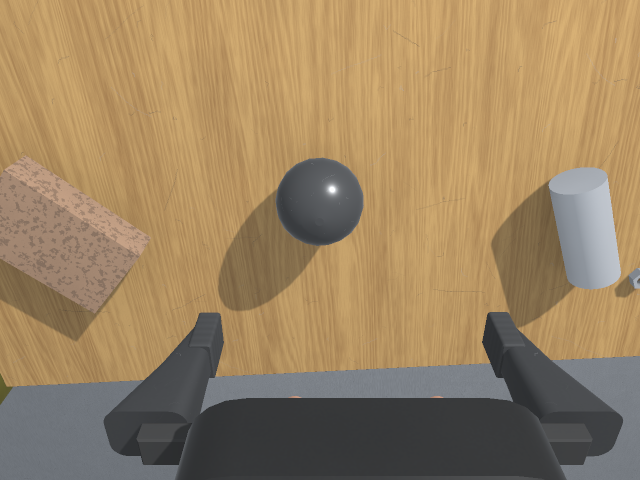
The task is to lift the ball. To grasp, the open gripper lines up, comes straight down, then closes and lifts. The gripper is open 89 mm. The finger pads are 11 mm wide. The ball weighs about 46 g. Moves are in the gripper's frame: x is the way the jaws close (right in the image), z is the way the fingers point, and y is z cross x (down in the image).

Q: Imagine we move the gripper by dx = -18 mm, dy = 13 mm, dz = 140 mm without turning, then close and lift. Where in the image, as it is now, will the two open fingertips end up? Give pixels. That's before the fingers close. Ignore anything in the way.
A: (234, 194) and (386, 194)

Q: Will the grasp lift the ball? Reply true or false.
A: true
